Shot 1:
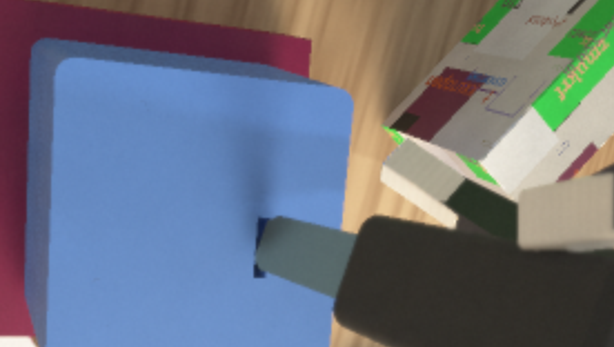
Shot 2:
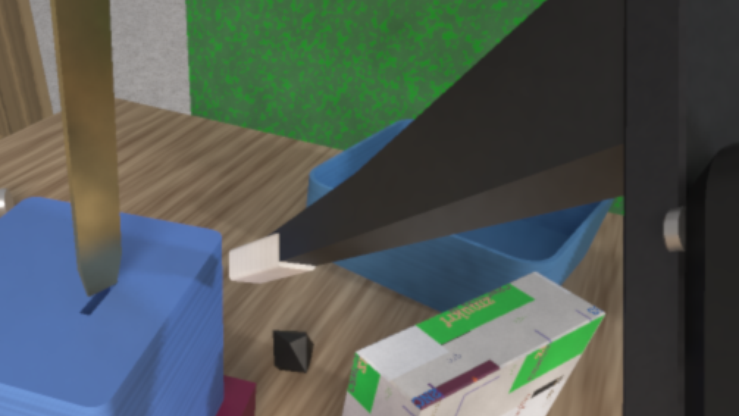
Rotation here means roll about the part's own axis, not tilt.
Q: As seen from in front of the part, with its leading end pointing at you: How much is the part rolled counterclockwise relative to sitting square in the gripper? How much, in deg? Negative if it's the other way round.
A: 17

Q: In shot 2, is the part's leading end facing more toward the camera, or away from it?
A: away

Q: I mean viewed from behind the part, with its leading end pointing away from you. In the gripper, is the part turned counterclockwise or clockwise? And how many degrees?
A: 17 degrees clockwise
